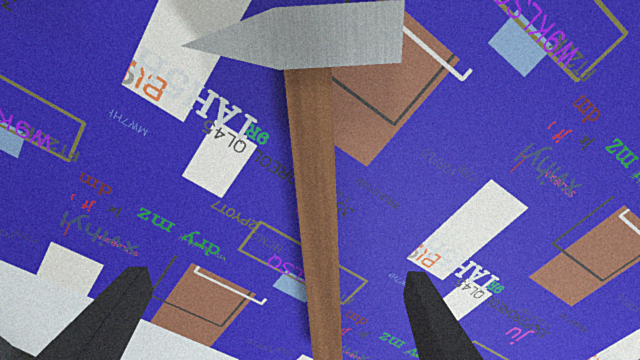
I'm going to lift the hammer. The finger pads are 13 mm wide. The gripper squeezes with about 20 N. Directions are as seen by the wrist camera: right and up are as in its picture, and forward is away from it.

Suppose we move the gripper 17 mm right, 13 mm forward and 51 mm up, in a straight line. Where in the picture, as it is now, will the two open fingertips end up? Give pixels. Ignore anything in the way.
(216, 126) and (442, 132)

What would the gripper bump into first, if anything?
Nothing

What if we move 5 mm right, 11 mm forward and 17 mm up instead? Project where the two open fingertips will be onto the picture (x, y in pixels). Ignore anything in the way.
(181, 221) and (412, 225)

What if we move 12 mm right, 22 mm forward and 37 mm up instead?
(210, 167) and (422, 172)

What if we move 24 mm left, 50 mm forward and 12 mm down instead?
(153, 273) and (329, 276)
